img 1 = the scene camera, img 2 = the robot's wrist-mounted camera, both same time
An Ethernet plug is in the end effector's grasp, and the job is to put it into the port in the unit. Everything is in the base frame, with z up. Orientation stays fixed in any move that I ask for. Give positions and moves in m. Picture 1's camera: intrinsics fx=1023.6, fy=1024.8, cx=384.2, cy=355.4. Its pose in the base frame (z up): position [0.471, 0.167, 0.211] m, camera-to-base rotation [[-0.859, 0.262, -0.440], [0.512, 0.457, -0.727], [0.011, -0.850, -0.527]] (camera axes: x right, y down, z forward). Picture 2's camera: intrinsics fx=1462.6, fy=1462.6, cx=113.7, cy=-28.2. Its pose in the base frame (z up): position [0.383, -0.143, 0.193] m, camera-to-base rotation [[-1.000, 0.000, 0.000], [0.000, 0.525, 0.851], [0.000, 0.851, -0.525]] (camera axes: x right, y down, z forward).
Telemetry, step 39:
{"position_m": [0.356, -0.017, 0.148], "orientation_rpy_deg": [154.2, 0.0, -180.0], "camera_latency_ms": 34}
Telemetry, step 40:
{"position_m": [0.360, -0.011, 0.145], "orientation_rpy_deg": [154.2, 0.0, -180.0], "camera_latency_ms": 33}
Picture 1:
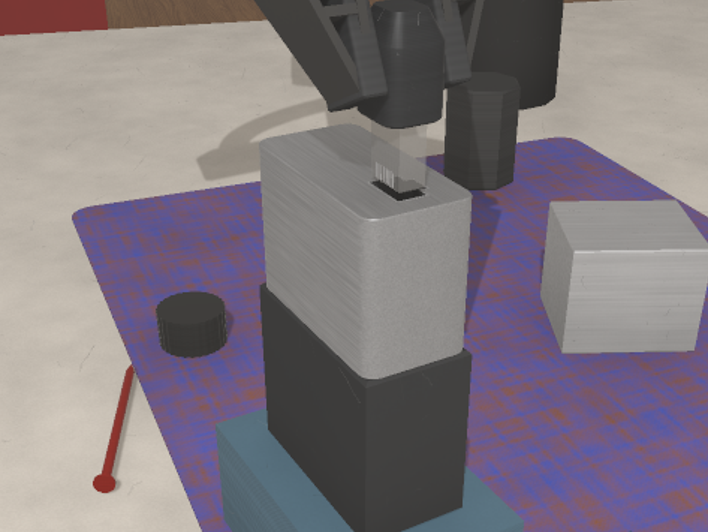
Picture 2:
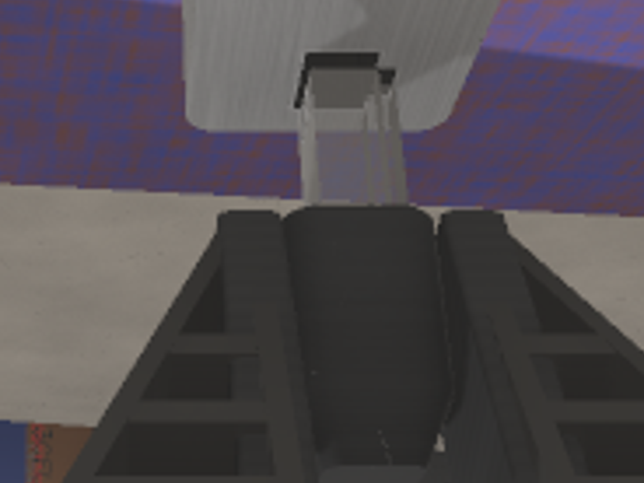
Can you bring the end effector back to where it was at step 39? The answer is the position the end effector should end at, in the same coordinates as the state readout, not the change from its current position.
[0.356, -0.017, 0.148]
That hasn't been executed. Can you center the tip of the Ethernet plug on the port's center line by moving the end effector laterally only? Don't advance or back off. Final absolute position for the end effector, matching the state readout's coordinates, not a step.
[0.360, -0.011, 0.145]
